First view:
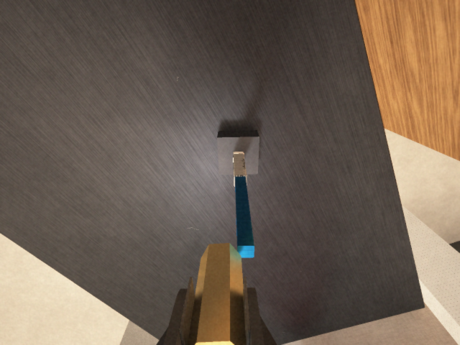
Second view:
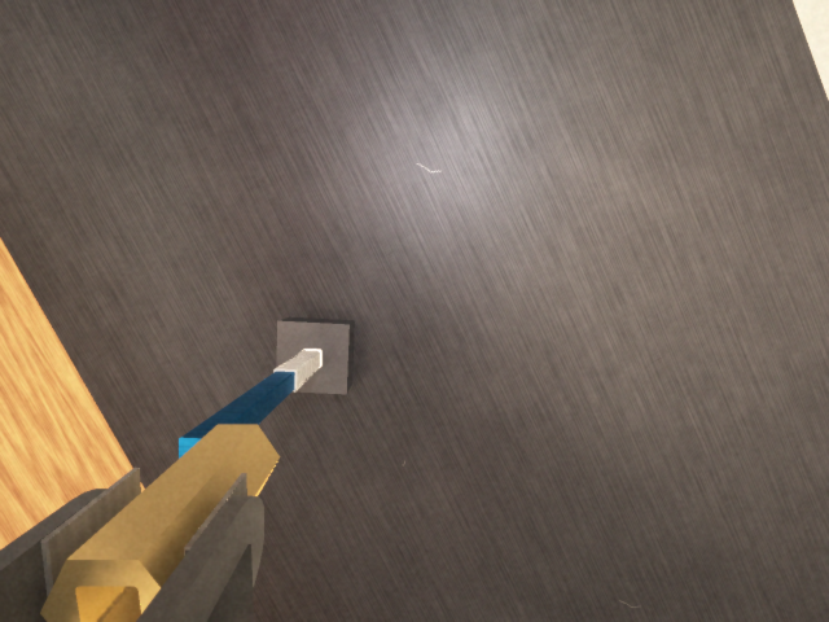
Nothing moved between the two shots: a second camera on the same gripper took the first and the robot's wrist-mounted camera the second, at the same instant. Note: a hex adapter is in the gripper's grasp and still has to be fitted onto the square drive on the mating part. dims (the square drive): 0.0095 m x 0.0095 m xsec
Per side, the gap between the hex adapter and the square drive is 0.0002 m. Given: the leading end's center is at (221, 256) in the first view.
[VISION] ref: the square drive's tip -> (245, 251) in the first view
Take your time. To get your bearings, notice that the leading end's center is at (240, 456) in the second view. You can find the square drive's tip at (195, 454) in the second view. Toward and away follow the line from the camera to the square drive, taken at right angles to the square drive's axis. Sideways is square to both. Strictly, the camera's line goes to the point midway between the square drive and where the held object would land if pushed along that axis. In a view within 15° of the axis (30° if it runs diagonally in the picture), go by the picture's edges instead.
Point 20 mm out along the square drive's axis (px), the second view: (146, 494)
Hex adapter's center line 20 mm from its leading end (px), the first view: (219, 289)
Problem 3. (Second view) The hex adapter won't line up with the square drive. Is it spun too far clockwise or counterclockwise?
It's spun 3° too far counterclockwise.
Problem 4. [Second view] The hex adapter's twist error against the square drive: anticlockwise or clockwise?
The twist error is anticlockwise.
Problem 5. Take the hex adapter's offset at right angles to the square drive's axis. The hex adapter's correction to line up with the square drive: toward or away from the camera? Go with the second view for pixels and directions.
Away
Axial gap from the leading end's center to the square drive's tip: 2.2 mm
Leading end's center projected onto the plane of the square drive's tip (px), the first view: (221, 253)
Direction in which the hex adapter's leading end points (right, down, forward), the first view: [0.00, -0.40, 0.91]
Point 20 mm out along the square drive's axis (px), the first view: (248, 285)
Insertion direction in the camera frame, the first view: [0.00, -0.47, 0.88]
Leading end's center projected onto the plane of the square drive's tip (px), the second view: (244, 452)
